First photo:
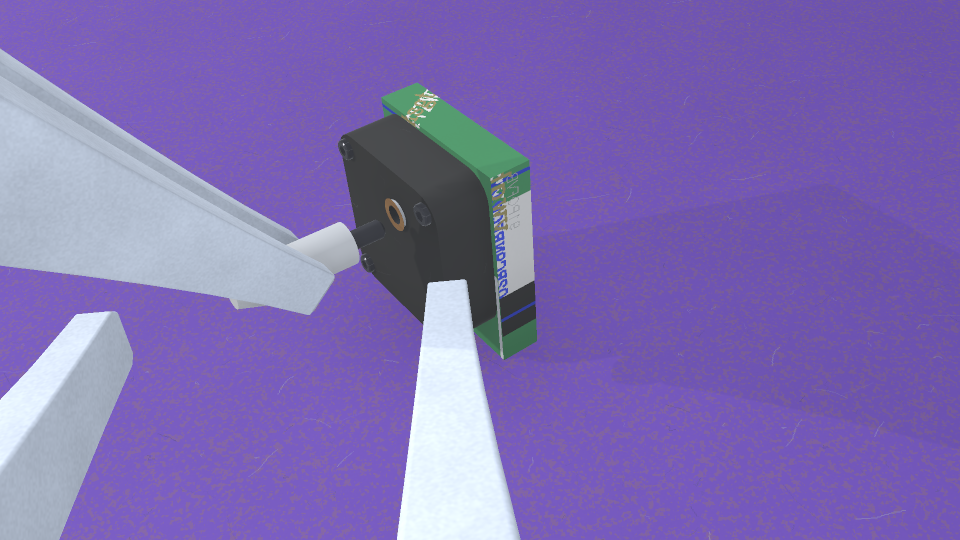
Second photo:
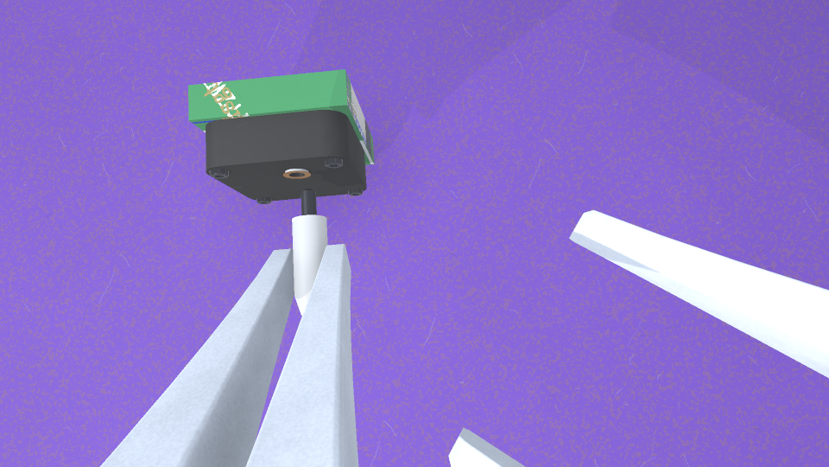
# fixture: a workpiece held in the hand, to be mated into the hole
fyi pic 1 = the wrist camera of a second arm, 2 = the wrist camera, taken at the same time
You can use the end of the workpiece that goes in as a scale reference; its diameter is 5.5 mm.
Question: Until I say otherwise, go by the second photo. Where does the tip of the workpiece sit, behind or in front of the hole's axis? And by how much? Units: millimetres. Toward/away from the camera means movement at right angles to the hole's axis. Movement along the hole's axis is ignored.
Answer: in front, 2.6 mm
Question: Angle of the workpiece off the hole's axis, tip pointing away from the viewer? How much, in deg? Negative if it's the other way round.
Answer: 2
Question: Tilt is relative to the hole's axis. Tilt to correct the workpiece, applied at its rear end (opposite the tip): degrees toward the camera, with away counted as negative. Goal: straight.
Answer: -2°
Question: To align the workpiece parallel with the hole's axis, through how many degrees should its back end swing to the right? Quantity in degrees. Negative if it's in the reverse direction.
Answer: 0
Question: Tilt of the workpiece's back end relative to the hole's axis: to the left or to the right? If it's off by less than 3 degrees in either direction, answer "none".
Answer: none
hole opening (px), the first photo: x=394, y=214
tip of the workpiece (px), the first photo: x=381, y=227
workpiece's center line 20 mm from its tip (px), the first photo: x=318, y=255
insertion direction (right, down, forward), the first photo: [0.81, -0.42, 0.41]
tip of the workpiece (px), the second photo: x=308, y=190
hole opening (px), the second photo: x=297, y=174
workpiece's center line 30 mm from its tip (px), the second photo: x=311, y=270
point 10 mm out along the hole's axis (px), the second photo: x=298, y=200
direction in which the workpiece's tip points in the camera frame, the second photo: [-0.08, -0.98, 0.18]
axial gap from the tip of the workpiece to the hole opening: 6.7 mm
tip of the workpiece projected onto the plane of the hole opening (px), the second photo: x=307, y=172
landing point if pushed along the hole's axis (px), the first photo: x=402, y=218
